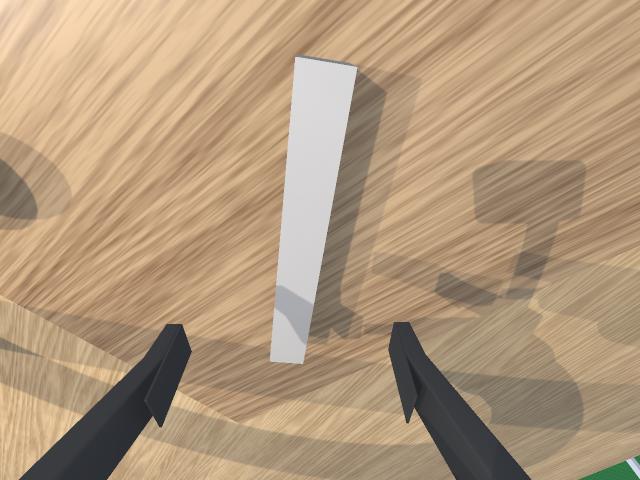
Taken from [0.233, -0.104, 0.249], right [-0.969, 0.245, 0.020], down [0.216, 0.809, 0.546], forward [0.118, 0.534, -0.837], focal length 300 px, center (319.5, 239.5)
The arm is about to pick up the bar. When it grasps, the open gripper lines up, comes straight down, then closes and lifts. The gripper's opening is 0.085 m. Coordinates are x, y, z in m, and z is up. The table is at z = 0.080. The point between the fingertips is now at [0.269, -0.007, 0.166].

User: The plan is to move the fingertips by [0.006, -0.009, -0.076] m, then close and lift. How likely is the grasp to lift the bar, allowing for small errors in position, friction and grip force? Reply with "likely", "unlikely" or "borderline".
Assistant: likely

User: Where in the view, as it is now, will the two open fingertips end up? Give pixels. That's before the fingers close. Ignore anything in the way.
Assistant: [214, 229] and [352, 229]

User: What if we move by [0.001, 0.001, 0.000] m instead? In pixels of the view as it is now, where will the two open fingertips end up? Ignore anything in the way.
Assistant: [185, 339] and [387, 337]

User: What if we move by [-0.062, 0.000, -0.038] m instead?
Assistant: [329, 253] and [498, 252]

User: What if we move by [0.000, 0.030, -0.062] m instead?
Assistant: [243, 289] and [375, 288]

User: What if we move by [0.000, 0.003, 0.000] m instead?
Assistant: [191, 342] and [391, 340]
